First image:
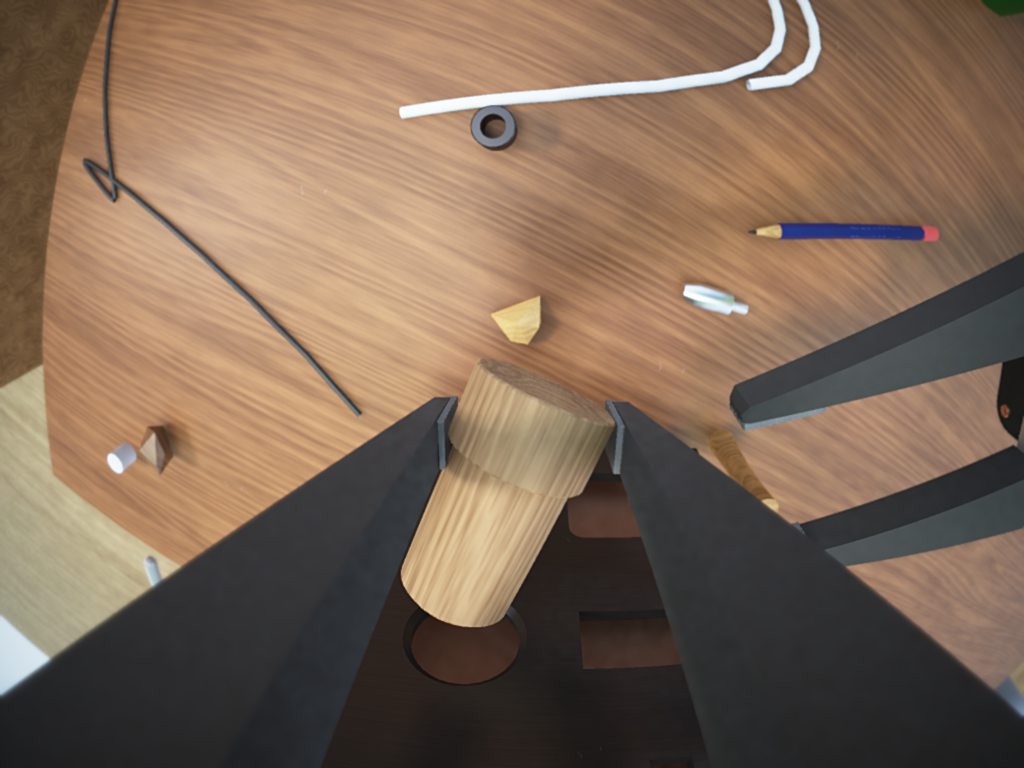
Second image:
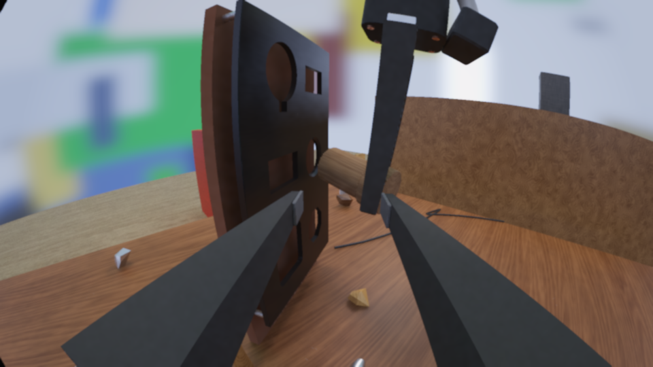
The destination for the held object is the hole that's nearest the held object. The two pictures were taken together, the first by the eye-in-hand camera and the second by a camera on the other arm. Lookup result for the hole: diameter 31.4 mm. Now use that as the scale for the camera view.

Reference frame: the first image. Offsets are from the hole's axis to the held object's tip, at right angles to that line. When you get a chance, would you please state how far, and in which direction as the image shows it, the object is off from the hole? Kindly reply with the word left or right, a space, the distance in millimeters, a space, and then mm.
left 2 mm
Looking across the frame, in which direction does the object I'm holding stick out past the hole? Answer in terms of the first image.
To the left.
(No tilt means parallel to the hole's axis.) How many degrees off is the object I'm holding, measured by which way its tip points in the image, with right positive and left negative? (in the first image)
-25°
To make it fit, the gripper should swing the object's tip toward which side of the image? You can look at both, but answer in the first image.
Right
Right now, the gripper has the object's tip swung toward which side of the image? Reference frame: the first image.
Left
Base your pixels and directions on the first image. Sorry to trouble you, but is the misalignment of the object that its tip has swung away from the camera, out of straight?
No
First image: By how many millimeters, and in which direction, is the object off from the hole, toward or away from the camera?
6 mm away from the camera
